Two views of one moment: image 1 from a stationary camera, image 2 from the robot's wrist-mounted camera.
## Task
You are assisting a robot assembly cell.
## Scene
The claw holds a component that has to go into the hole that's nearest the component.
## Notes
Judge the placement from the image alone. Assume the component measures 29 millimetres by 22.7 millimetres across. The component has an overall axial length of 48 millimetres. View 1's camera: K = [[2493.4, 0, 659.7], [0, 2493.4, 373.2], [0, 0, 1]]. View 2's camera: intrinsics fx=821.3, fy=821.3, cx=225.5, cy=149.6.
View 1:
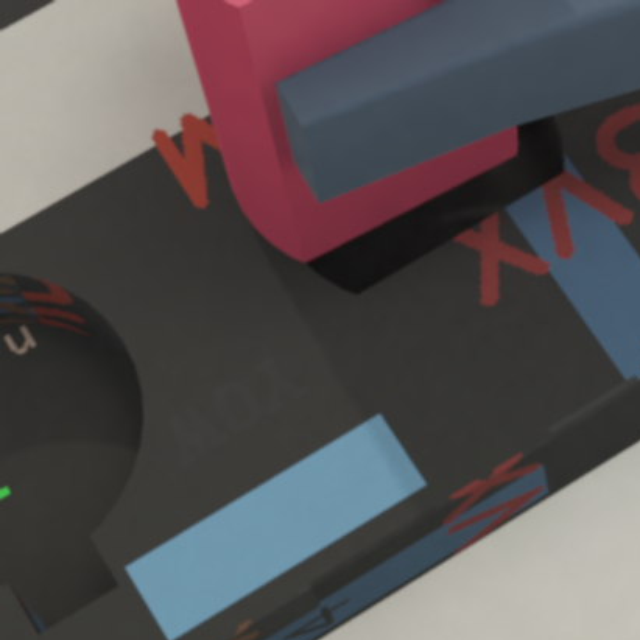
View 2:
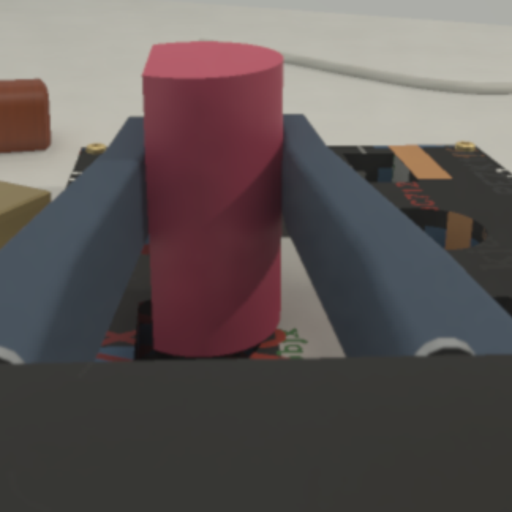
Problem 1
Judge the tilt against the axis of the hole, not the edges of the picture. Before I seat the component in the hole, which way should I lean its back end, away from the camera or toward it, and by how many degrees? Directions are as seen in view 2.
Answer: Away from the camera, by 2 degrees.
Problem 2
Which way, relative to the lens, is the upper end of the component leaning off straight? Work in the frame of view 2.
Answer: Toward the lens
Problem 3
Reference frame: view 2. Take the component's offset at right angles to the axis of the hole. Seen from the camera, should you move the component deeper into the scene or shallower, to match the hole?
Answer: Shallower
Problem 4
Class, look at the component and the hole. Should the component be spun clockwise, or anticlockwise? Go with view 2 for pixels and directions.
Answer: anticlockwise
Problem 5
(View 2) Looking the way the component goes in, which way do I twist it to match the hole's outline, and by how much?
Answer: Counterclockwise, 3°
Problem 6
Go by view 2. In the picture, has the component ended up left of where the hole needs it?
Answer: No
